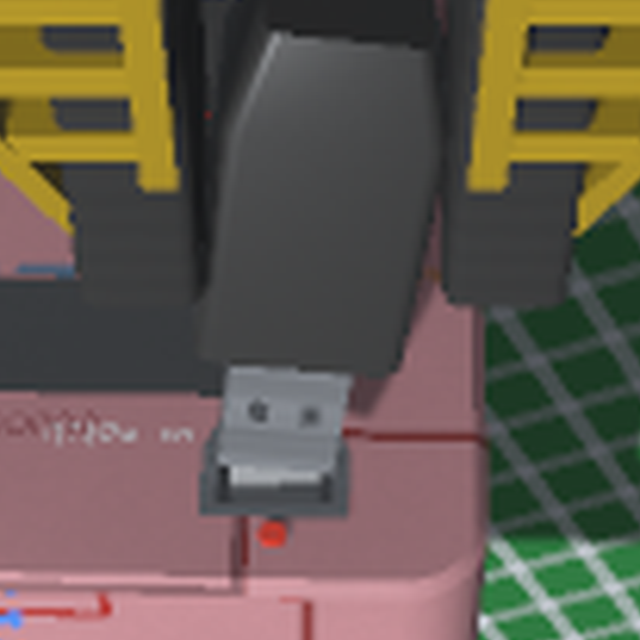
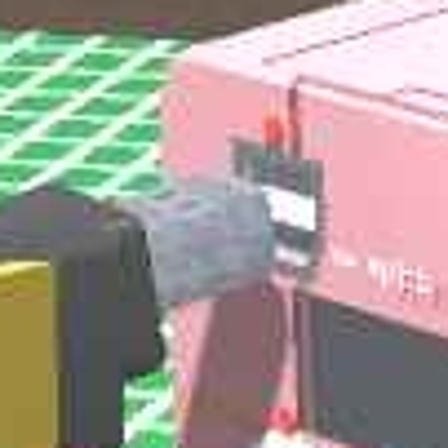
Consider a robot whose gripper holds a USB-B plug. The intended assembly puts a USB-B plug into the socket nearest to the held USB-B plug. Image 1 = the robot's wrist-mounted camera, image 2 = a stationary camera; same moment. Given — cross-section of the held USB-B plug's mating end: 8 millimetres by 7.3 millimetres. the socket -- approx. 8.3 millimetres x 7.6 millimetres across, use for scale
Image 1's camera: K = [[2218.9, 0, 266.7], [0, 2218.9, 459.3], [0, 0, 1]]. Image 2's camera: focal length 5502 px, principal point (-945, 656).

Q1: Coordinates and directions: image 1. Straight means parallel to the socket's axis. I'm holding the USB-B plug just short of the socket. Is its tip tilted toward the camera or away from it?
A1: Toward the camera.

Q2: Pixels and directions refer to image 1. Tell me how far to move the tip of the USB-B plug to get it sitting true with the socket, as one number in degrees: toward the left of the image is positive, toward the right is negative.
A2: -8°
